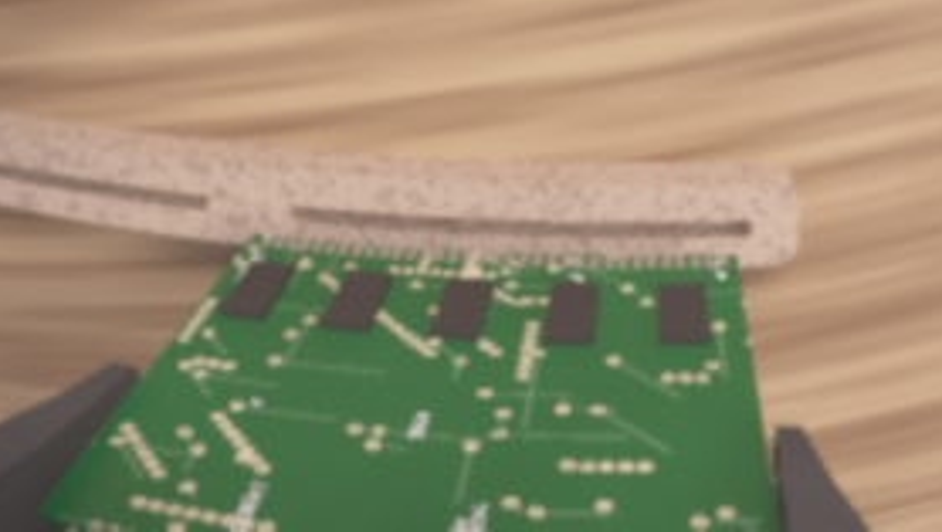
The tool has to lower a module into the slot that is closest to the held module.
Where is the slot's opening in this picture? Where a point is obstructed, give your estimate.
(515, 228)
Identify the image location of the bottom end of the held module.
(488, 255)
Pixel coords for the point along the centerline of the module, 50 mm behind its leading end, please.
(421, 472)
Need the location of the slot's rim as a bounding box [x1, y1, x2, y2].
[291, 205, 750, 237]
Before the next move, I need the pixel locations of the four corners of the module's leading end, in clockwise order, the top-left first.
(264, 233), (727, 253), (726, 263), (265, 242)
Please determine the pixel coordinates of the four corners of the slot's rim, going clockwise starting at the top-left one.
(291, 205), (750, 220), (749, 237), (293, 221)
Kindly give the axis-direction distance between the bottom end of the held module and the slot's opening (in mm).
11.9 mm
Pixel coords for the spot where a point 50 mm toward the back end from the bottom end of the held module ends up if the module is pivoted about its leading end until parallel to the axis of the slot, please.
(421, 472)
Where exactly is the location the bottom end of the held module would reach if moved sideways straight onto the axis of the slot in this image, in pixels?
(505, 264)
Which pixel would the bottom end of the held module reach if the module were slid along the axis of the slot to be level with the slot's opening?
(499, 220)
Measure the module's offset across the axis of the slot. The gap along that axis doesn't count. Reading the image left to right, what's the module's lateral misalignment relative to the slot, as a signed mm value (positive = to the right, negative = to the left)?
-2.7 mm
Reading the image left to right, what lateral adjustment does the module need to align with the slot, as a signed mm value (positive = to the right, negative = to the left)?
+2.7 mm
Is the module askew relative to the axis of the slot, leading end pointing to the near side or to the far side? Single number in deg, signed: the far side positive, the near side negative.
0
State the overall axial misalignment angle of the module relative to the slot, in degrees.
0 deg
